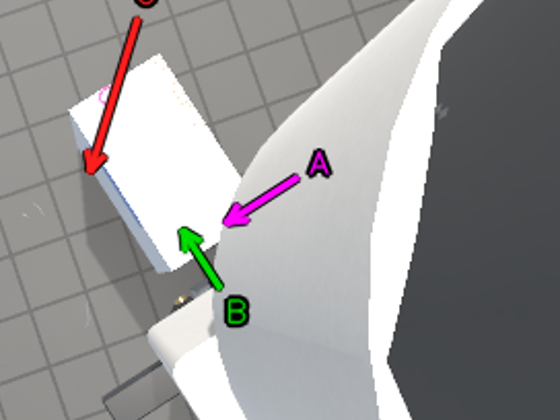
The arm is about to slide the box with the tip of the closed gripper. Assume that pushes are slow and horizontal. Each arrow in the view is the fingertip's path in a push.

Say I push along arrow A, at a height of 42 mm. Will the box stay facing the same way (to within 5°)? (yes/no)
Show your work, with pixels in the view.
The push goes from [296, 178] to [227, 222].
In the view, it goes mostly left.
The center of mass is at [158, 176]. Projected to the push's height, it's at [161, 169].
The push's line passes below the center of mass.
Pushing left, below the center of mass, turns it clockwise.
Answer: no
